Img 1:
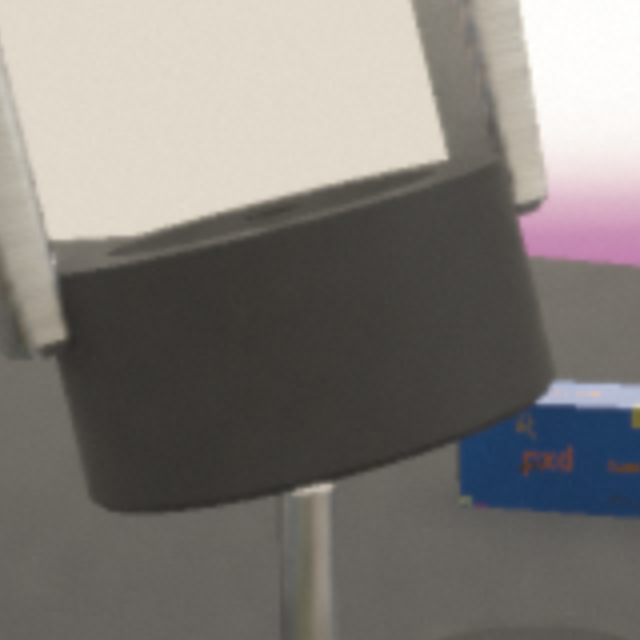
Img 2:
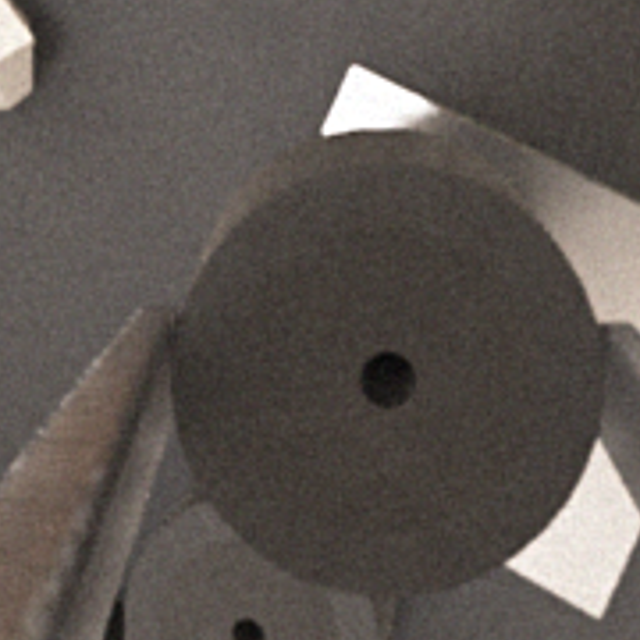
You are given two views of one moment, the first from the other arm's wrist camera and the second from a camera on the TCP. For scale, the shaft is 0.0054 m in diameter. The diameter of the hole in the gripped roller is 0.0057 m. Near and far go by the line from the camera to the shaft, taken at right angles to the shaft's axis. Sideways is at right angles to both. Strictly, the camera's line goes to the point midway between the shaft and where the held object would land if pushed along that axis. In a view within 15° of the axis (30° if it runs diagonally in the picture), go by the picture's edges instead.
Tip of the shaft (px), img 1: (306, 488)
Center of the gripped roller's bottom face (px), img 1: (327, 438)
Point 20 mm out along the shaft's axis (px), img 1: (302, 277)
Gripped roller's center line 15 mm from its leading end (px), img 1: (288, 279)
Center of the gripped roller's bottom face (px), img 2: (377, 306)
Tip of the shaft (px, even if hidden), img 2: (367, 368)
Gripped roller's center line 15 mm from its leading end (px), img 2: (384, 355)
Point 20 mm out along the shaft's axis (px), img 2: (337, 426)
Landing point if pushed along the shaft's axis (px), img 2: (385, 293)
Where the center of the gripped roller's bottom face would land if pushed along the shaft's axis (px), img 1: (328, 505)

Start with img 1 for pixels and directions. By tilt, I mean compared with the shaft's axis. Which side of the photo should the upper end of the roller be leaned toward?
The right.

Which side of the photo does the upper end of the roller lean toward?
The left.

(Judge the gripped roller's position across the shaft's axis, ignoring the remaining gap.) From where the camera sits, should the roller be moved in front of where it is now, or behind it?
behind

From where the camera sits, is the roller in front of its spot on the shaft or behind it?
in front
